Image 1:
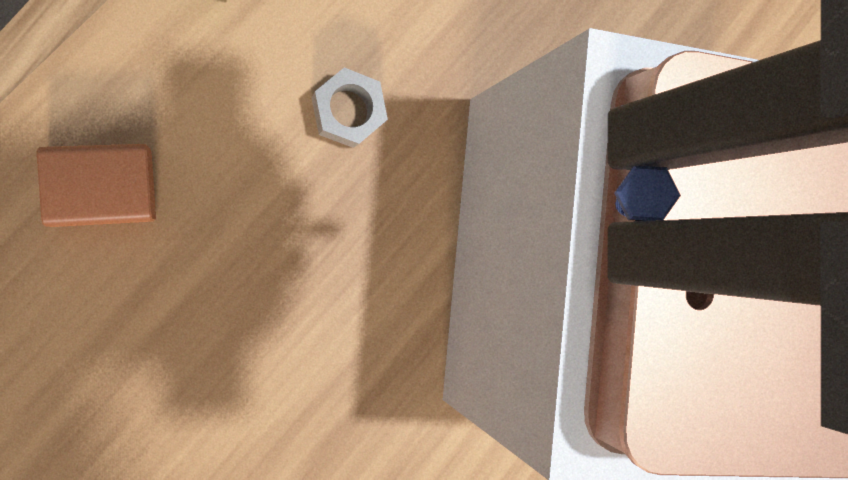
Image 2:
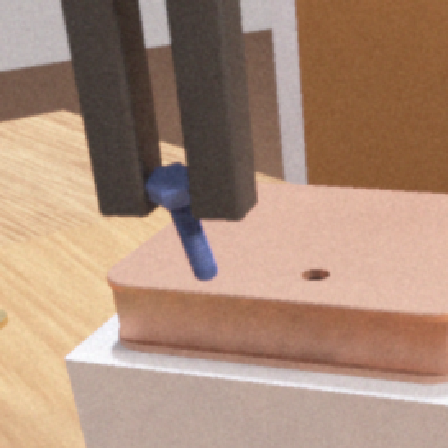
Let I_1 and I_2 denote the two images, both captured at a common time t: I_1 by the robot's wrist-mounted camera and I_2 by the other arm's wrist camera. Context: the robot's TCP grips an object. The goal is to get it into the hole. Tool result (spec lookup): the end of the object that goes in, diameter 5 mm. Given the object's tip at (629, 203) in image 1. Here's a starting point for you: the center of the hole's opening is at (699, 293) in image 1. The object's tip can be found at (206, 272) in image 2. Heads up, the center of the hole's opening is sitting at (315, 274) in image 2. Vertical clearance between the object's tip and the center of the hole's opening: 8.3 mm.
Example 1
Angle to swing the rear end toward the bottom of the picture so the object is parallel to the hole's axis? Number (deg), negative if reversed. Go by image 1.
0
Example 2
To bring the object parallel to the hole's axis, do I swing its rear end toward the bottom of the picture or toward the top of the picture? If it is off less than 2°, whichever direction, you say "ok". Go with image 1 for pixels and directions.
ok
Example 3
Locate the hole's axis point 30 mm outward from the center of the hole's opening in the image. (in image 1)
(821, 307)
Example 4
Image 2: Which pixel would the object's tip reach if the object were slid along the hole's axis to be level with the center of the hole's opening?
(211, 310)
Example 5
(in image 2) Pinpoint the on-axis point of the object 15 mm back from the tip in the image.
(185, 216)
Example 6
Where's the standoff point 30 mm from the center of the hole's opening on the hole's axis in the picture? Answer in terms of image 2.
(306, 135)
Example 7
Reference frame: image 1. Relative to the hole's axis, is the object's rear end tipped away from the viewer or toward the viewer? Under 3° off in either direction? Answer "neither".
toward
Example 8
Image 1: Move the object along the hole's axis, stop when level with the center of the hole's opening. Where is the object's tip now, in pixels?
(606, 205)
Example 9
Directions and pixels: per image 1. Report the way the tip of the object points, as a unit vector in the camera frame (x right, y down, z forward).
[0.16, 0.01, 0.99]
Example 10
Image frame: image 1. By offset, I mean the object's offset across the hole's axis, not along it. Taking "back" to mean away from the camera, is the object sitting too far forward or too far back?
too far forward
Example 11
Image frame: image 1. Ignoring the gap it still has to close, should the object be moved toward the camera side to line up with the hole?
No
